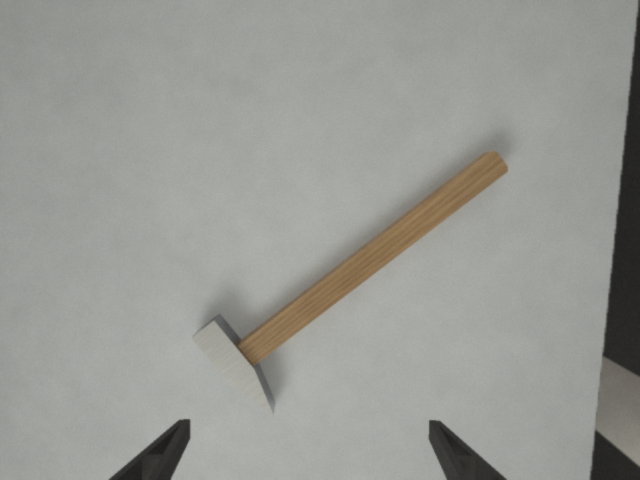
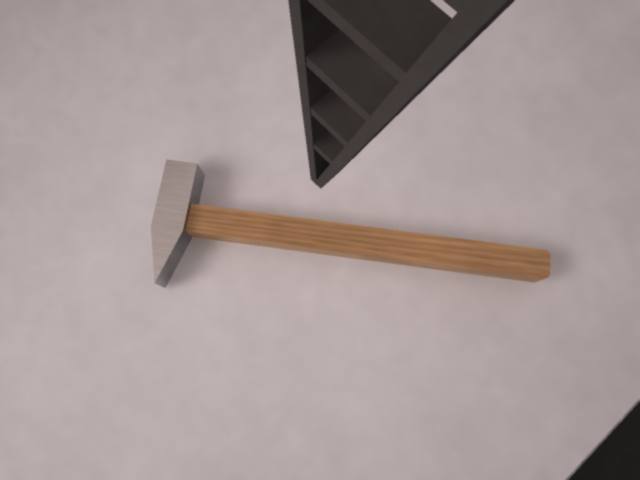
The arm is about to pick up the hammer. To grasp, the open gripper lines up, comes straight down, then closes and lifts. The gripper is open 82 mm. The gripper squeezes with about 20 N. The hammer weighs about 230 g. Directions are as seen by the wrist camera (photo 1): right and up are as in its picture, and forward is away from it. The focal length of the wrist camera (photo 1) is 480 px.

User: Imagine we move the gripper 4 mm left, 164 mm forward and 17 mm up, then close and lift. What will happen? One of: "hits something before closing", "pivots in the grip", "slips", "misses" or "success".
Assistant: misses

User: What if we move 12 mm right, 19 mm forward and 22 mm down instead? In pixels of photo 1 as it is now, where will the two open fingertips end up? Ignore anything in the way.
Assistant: (236, 466) and (449, 466)

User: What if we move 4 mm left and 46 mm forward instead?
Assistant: (210, 387) and (396, 388)
